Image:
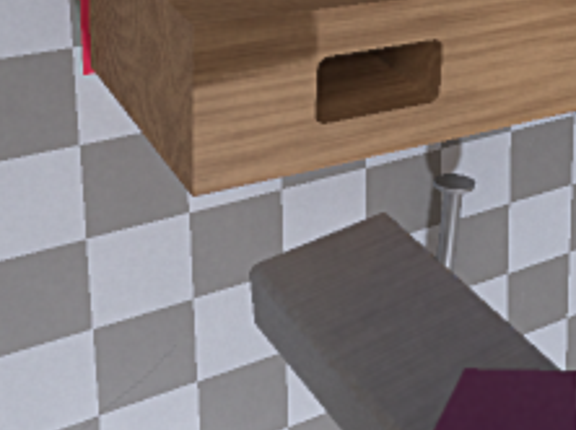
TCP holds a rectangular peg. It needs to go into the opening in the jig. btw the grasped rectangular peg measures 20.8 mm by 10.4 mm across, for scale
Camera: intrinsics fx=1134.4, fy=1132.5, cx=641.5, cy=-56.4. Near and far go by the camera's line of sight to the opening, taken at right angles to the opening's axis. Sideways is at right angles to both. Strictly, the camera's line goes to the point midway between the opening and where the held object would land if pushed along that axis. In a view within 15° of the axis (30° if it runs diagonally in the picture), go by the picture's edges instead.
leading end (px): (323, 268)
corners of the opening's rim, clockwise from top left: (317, 57), (443, 37), (439, 101), (314, 125)
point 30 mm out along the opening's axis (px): (480, 158)
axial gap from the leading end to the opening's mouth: 20.9 mm
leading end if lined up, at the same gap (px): (447, 132)

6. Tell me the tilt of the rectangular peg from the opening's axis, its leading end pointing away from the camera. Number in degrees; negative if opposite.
-3

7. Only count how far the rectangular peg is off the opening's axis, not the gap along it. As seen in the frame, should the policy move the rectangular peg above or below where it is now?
Above

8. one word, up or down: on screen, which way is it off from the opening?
down

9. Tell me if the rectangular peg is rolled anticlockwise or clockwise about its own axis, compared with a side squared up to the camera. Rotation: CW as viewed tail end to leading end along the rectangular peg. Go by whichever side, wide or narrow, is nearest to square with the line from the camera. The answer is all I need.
clockwise

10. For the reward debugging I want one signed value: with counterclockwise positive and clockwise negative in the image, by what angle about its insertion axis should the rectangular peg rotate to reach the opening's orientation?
-7°

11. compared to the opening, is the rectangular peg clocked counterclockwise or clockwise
counterclockwise
